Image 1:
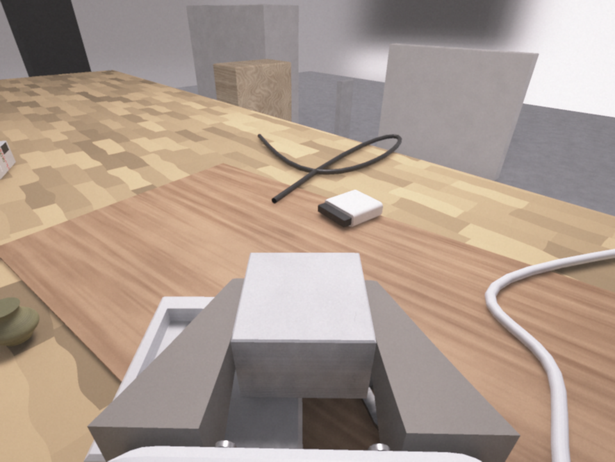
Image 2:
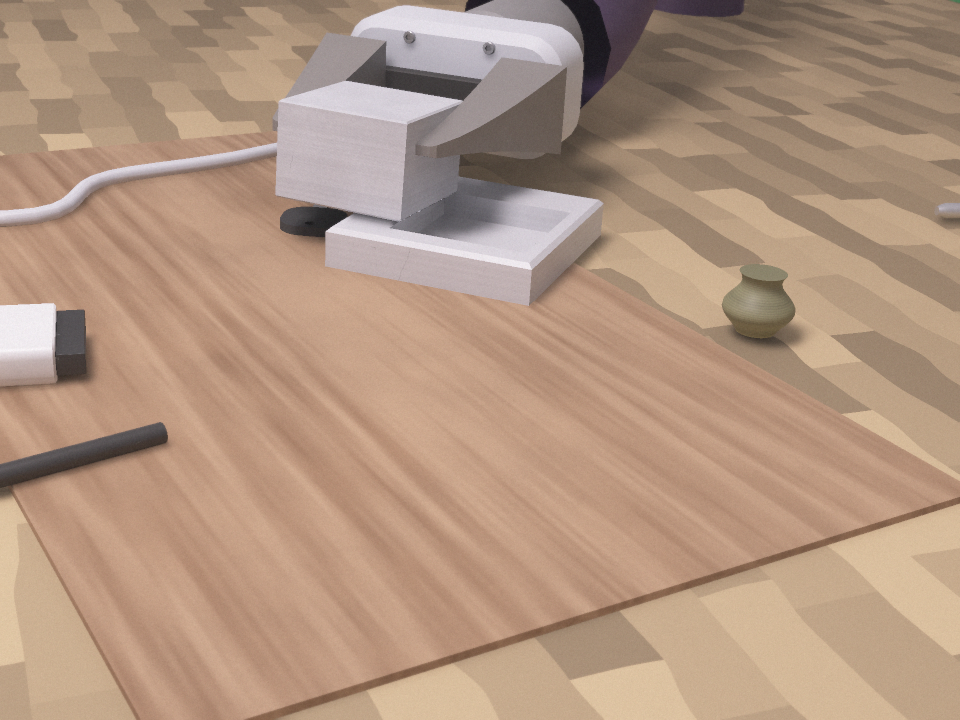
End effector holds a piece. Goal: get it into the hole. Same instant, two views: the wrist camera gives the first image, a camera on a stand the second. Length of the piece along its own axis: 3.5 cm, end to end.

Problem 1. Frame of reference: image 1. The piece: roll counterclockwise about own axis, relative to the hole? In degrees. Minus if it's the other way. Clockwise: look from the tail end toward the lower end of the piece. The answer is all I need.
-1
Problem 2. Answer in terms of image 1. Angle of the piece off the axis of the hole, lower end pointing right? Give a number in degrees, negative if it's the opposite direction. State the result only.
1
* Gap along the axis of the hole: 1.6 mm
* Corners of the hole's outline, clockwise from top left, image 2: (389, 228), (444, 191), (571, 212), (525, 252)
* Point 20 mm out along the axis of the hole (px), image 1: (198, 315)
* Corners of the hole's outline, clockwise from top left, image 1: (167, 308), (264, 308), (253, 398), (126, 398)
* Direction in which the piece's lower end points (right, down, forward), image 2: [-0.09, 0.92, 0.37]
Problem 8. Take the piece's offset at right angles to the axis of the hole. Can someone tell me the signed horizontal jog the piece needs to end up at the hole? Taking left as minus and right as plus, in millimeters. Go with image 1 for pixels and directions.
-44.0 mm
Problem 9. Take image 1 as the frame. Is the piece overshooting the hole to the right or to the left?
right
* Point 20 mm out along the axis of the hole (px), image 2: (485, 165)
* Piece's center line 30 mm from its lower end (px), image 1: (303, 298)
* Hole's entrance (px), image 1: (204, 347)
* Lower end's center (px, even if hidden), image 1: (304, 346)
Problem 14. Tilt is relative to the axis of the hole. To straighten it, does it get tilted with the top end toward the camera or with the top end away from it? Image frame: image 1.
Top away
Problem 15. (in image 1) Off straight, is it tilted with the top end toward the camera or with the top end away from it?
Top toward
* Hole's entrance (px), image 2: (482, 220)
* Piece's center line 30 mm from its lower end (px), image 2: (373, 112)
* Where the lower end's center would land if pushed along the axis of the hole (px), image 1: (304, 349)
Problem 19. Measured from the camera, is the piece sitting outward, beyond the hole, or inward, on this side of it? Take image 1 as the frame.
Inward
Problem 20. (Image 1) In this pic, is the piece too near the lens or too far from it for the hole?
Too near
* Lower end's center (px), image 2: (368, 194)
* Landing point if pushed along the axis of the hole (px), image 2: (368, 199)
